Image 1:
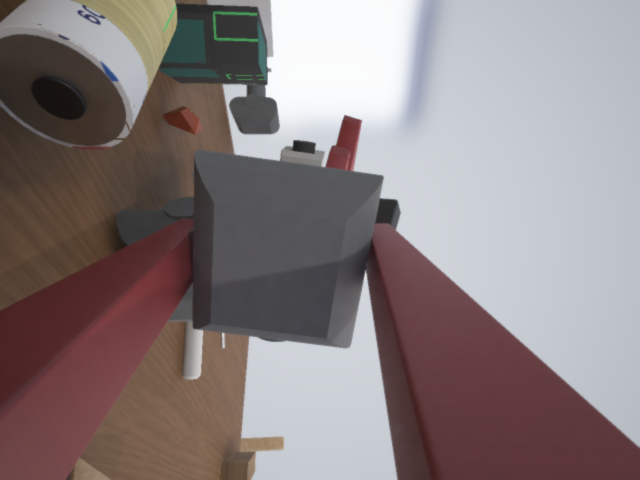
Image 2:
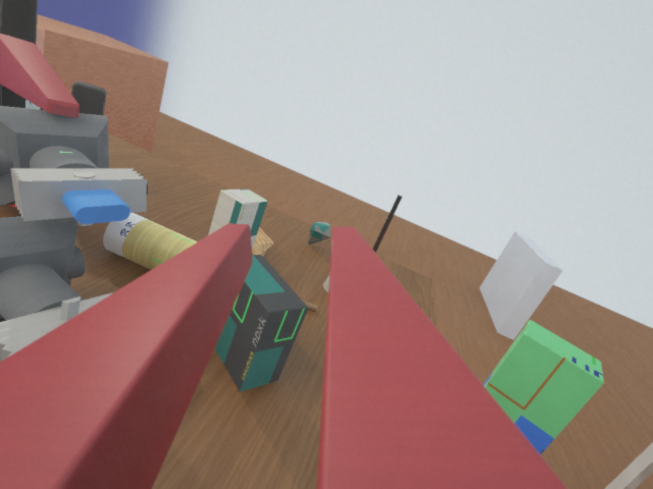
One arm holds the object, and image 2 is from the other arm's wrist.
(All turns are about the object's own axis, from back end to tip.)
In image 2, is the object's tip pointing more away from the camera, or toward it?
toward
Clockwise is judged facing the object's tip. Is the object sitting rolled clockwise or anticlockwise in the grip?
anticlockwise
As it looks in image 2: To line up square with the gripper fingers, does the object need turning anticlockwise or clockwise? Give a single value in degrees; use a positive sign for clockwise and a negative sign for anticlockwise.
7
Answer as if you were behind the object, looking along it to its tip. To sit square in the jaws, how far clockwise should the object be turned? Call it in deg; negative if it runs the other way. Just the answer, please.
-7
